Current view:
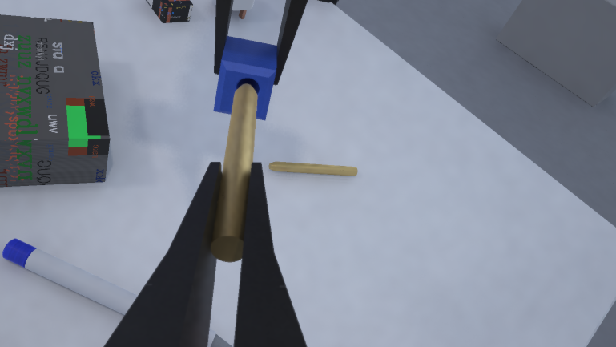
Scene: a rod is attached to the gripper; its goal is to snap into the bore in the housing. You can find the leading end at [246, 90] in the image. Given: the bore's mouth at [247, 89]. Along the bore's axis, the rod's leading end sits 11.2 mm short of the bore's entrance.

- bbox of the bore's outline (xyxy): [236, 78, 259, 99]
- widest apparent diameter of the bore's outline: 23 px
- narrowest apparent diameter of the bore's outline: 21 px
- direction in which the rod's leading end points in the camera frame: [0.01, -0.53, 0.85]
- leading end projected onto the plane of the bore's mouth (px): [248, 76]
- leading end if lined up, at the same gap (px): [245, 103]
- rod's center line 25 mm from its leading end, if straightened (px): [241, 127]
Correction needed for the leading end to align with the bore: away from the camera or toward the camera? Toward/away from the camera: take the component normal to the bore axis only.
away
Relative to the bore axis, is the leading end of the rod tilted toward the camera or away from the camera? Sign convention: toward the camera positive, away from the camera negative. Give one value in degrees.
0
